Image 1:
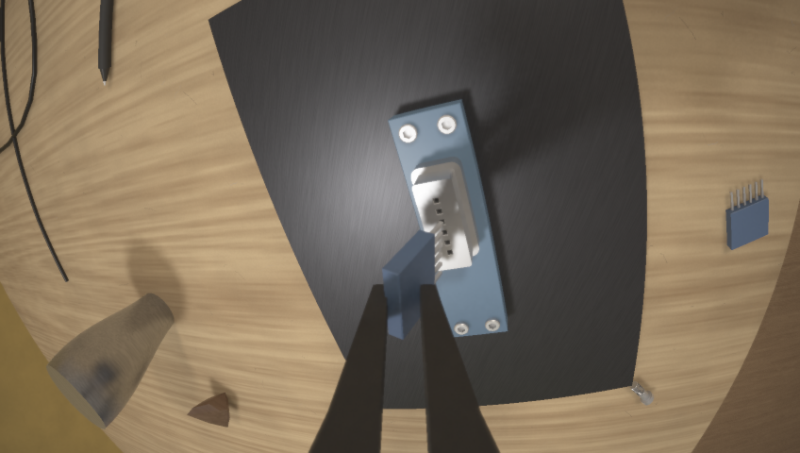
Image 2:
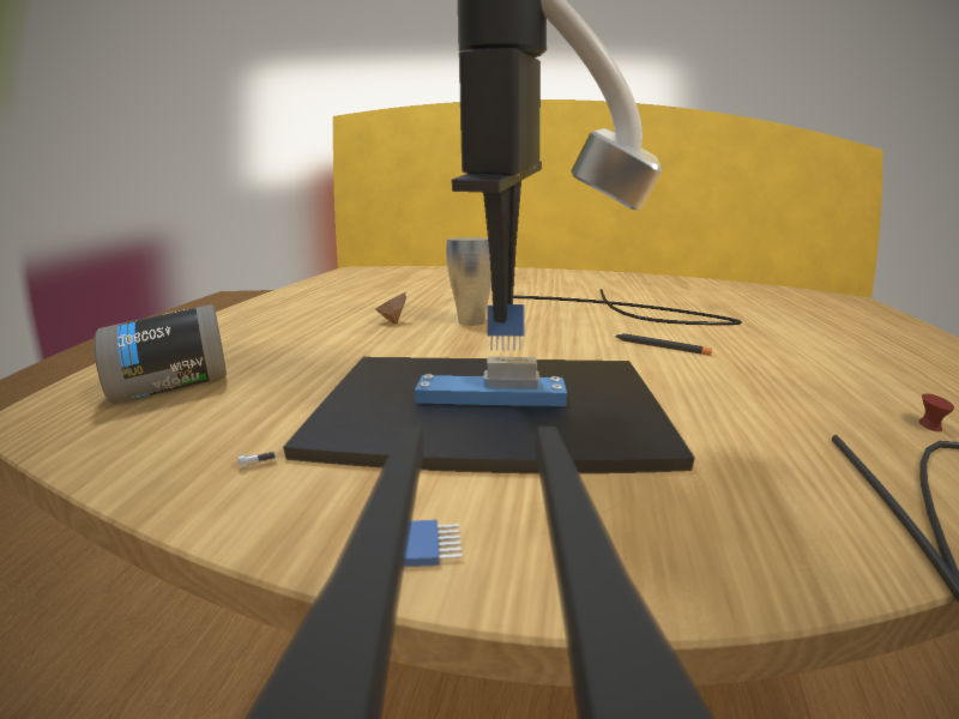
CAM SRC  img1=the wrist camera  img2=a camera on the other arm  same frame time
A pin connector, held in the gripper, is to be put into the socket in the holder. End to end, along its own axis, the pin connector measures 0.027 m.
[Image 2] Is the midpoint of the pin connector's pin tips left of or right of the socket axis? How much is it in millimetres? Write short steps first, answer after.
Leading end at [505, 350], socket at [511, 360]
Gap along the axis ≈ 5.8 mm
Pushed straight in, it lands at [505, 359]
Its miss has a component of 6.4 px left
Scale that way ≈ 1.67 px/mm
Offset = 6.4 / 1.67 = 3.8 mm
Answer: Left, 3.8 mm

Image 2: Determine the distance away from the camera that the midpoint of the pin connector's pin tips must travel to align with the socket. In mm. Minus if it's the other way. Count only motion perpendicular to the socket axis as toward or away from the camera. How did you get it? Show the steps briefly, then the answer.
Image 2: leading end at [505, 350], socket at [511, 360]
Image 1: leading end at [441, 248], socket at [443, 227]
Let g be the gap along the axis, d the offset away from image 2's camera, and s the offset to the right in image 2
s ≈ -3.8 mm
In image 2 it looks 5.7 mm out along the axis: 0.94 g + 0.33 d = 5.7
In image 1 it looks 0.8 mm across the axis (right is positive): -0.9 d - 0.43 s = 0.8
Solving: g = 5.7 mm, d = 0.9 mm
Answer: -0.9

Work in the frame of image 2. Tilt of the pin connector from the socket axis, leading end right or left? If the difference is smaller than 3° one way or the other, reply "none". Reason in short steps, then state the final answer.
Leading end at [505, 350]
10 mm back along its center line: [505, 333]
If it were straight, that would be at [505, 334]
The difference has a component of 0.1 px left
At about 1.69 px/mm, that's 0.1 / 1.69 = 0.1 mm
Its tail end leans asin(0.1 / 10) = 1° that way, so its leading end points right
Answer: none

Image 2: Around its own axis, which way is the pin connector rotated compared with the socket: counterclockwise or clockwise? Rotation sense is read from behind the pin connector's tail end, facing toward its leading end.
Clockwise

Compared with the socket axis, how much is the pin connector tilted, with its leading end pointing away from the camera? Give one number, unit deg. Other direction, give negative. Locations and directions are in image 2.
-19

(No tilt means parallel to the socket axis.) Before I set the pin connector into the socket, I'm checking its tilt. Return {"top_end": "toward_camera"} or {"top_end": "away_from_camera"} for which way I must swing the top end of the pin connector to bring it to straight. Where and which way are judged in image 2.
{"top_end": "toward_camera"}
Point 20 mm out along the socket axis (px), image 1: [434, 263]
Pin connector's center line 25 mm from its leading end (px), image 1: [396, 302]
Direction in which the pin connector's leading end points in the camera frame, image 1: [0.50, -0.48, 0.72]
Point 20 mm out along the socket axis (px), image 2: [512, 327]
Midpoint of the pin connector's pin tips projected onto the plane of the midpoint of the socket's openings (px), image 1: [443, 239]

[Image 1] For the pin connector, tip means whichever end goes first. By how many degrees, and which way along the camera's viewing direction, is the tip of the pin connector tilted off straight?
9° toward the camera

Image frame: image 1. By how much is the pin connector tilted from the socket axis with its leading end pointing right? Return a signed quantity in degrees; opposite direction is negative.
17

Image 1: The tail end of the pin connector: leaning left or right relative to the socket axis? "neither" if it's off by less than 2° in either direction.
Left

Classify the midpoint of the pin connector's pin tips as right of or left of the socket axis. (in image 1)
Right

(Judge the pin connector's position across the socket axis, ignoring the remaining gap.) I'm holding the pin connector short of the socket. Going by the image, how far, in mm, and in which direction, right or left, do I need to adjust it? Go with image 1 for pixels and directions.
0.8 mm, left
